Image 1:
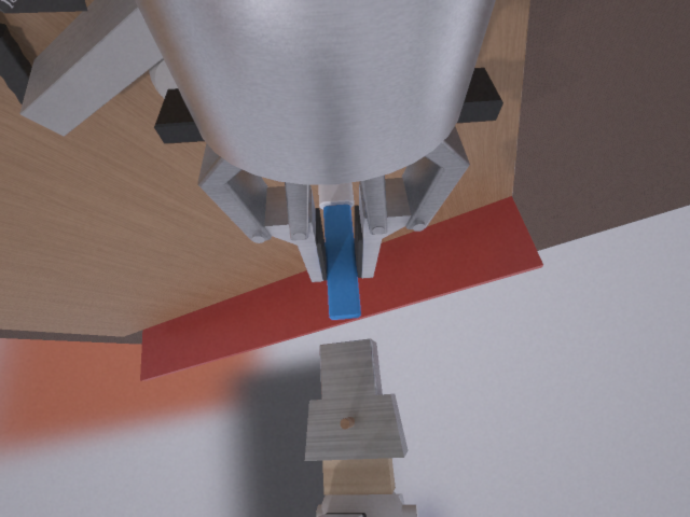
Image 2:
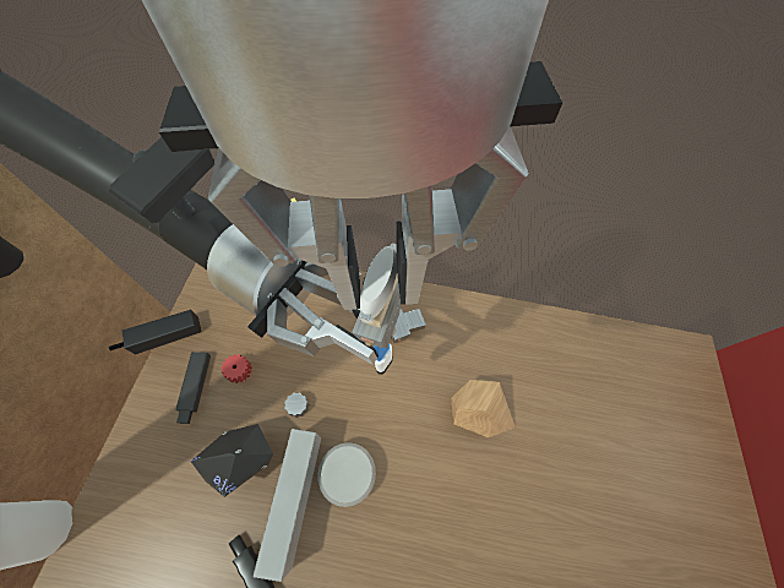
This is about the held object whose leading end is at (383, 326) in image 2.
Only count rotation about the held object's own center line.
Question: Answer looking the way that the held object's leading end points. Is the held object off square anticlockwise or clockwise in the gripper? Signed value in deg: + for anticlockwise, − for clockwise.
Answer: -24
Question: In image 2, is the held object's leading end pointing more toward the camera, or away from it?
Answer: away
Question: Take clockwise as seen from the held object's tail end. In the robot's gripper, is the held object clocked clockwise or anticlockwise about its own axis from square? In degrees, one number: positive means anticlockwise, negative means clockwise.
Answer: -24
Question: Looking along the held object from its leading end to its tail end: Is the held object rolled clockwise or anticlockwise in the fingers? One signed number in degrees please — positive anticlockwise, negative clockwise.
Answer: 24
